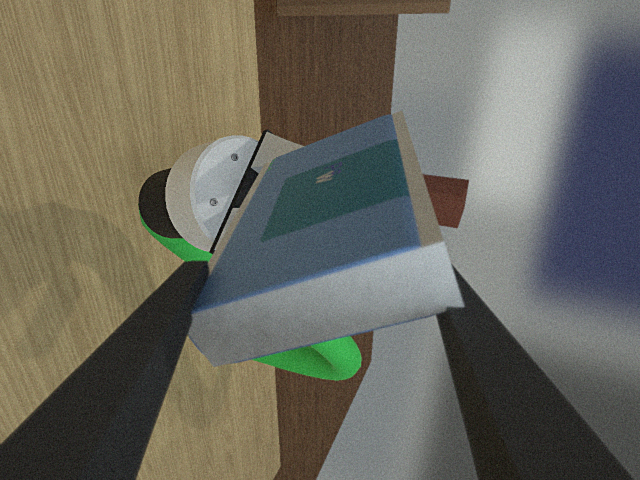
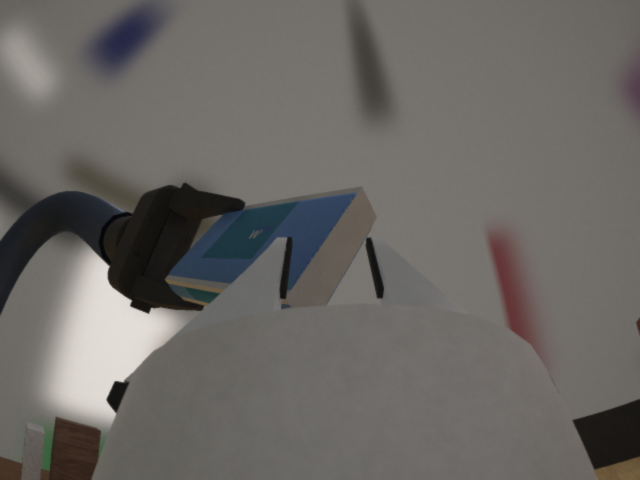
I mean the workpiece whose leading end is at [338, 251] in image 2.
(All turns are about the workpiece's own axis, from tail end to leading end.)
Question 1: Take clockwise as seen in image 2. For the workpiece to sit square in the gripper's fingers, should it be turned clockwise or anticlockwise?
anticlockwise
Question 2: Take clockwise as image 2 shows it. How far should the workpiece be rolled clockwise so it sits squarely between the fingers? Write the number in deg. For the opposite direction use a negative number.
-22
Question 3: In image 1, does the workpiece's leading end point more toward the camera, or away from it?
away
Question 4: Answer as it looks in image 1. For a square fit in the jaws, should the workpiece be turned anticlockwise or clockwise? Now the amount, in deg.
22 deg clockwise
